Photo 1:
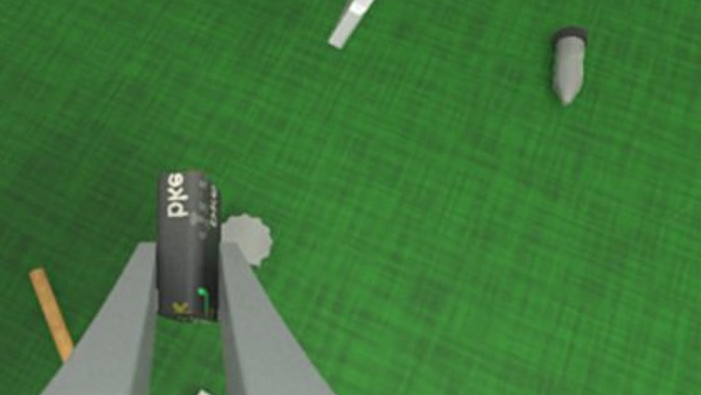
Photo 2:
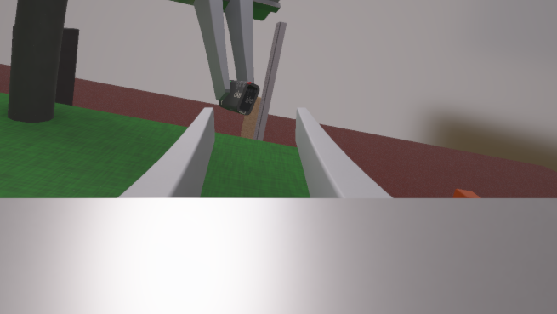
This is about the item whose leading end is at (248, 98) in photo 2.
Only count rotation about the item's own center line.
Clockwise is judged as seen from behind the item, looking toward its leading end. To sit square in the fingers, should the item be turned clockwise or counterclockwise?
clockwise
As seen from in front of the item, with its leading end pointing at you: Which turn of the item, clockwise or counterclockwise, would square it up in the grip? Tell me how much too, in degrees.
17° counterclockwise
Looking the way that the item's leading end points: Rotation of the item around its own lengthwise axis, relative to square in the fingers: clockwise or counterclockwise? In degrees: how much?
17° counterclockwise
